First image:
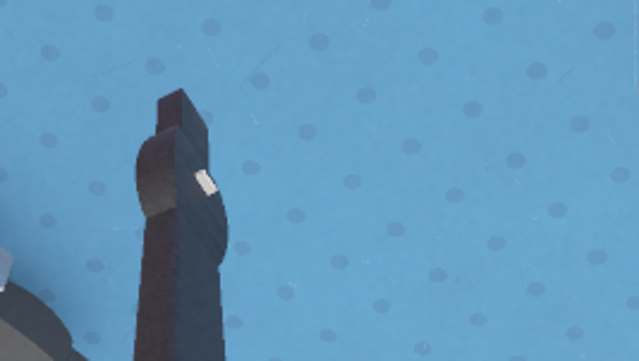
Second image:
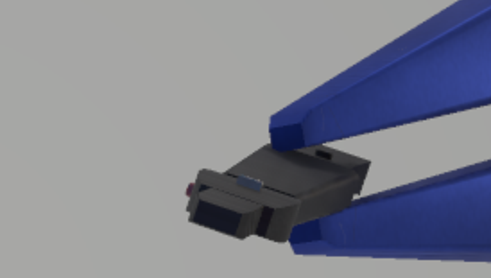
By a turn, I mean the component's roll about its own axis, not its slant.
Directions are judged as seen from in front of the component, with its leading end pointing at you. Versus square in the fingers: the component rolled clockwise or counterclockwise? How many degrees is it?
Clockwise, 29.0 degrees
